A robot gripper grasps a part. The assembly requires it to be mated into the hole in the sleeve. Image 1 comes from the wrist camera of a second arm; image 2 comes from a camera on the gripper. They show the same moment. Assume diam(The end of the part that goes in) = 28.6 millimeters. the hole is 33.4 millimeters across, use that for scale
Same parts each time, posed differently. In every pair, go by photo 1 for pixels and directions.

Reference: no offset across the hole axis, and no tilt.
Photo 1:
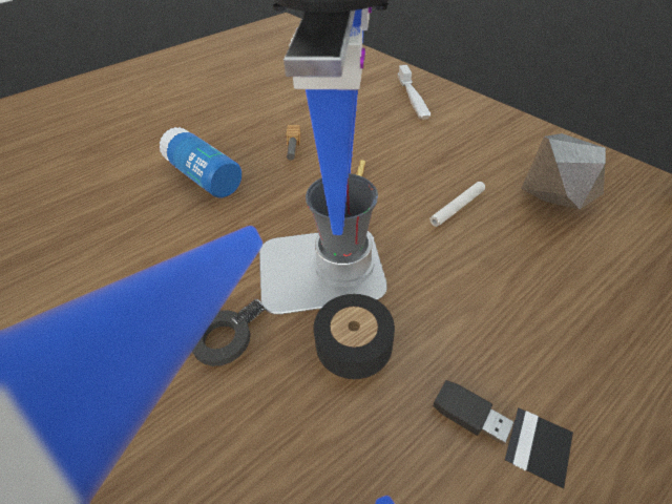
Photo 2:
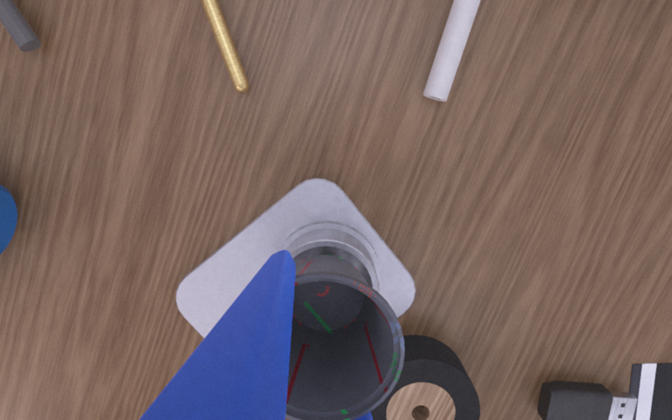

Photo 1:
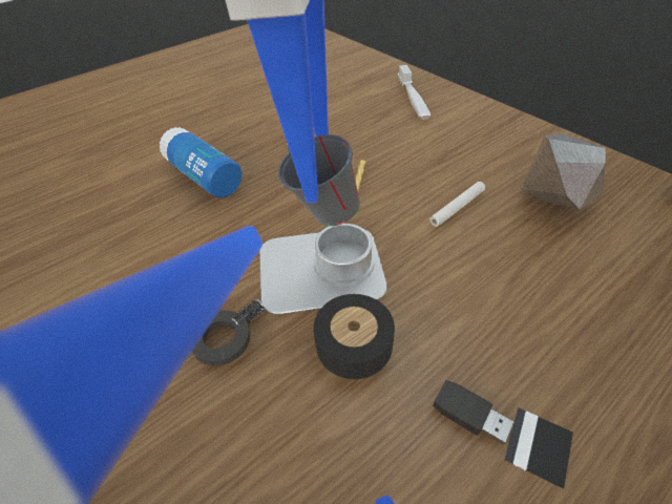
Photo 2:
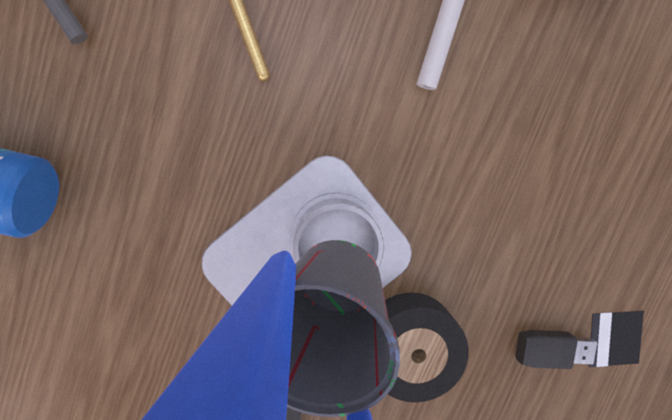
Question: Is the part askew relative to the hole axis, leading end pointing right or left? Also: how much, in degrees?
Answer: 17° right
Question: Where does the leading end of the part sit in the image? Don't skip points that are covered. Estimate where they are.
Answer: [337, 207]
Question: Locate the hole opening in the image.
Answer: [343, 242]
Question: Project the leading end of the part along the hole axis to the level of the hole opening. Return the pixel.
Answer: [338, 243]
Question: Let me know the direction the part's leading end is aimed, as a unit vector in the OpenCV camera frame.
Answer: [0.33, 0.58, 0.74]

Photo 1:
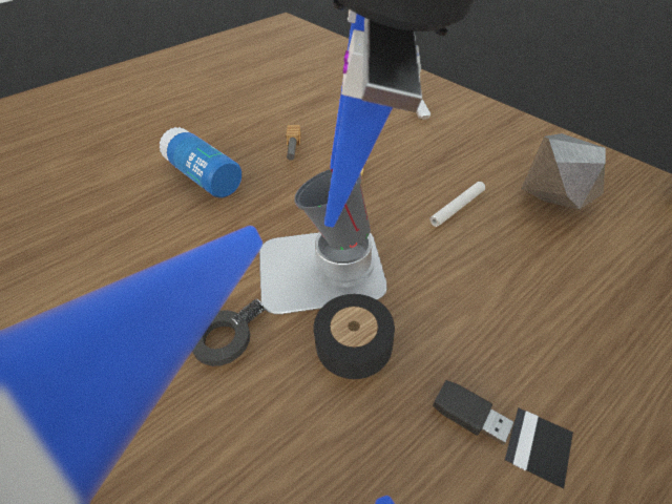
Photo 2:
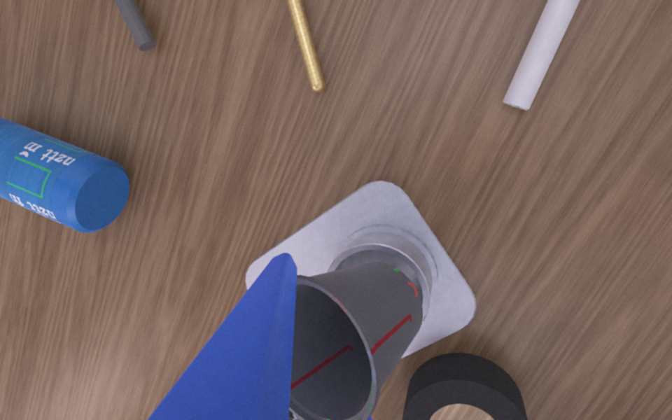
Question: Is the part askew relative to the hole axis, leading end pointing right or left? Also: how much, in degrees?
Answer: 20° right
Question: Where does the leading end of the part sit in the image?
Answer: [349, 235]
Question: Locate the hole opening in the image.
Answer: [343, 242]
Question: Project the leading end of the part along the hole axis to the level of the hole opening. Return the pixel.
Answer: [349, 243]
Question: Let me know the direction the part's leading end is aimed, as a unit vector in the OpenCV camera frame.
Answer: [0.37, 0.74, 0.56]

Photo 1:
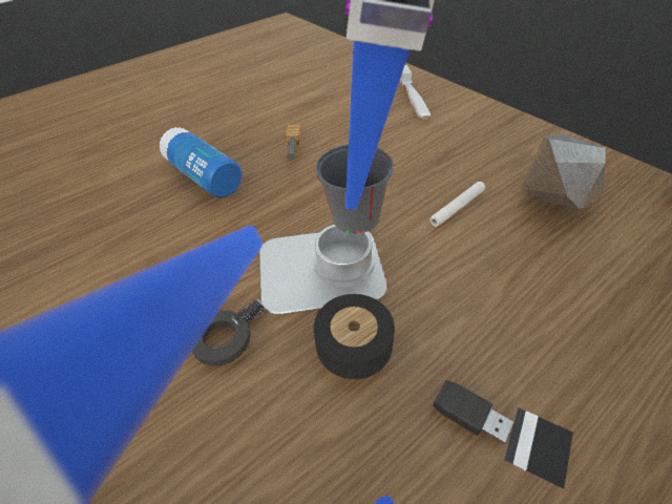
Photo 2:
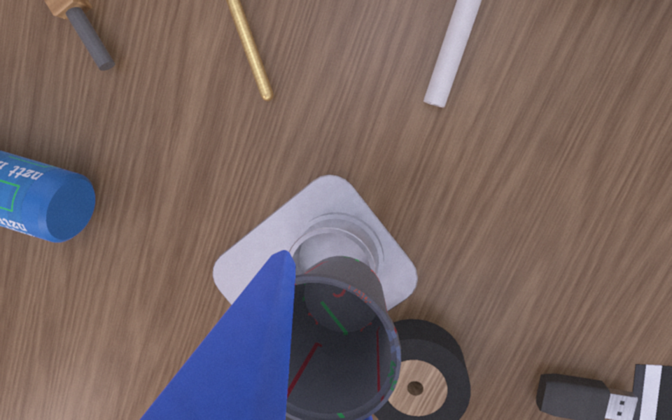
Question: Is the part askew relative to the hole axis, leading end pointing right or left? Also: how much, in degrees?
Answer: 1° right
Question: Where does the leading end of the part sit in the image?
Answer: [355, 217]
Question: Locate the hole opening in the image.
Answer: [343, 242]
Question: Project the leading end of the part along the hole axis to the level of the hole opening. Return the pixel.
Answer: [355, 246]
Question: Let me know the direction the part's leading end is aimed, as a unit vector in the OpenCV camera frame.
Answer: [0.06, 0.69, 0.73]

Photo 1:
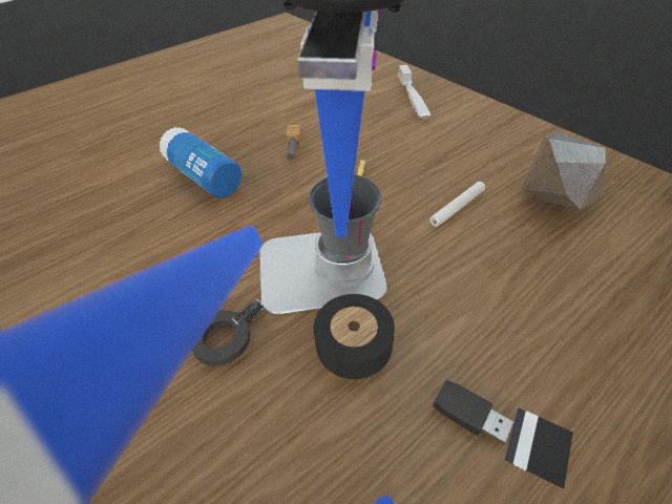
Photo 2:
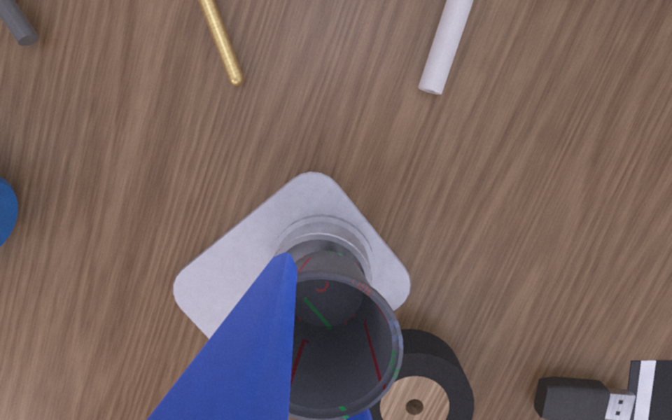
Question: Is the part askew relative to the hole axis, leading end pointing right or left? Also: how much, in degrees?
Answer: 0°
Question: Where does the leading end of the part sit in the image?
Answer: [345, 241]
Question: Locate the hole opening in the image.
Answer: [343, 242]
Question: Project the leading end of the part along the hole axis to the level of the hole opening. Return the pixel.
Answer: [345, 244]
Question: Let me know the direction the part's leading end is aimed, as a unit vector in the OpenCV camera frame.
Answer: [0.03, 0.67, 0.74]

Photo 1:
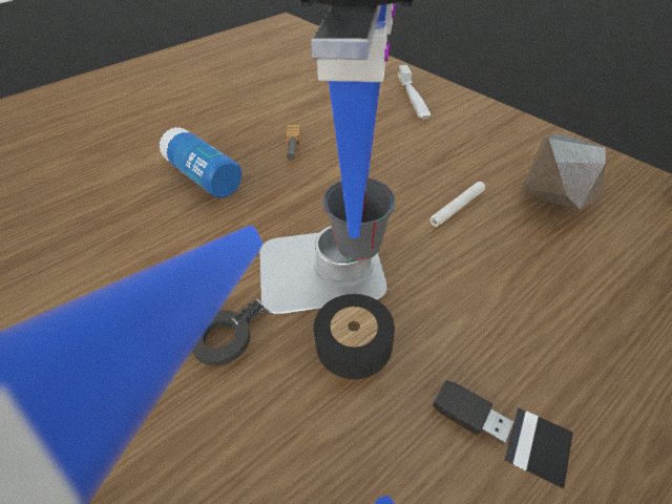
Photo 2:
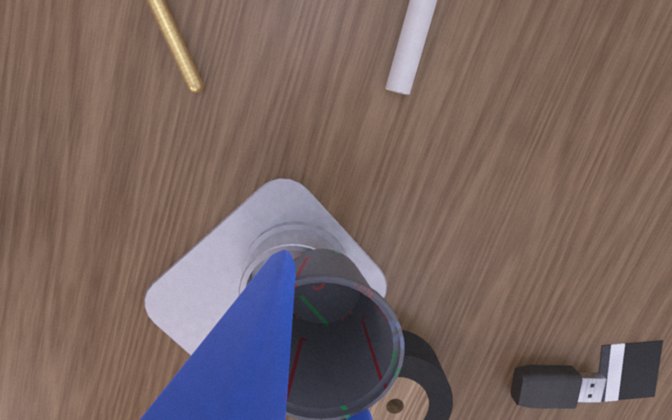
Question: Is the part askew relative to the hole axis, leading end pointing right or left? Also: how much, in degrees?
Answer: 0°
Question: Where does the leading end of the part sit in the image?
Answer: [358, 244]
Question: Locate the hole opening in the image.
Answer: [343, 242]
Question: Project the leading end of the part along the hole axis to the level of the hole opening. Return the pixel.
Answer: [358, 245]
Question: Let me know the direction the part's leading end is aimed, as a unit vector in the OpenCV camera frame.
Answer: [0.04, 0.68, 0.73]
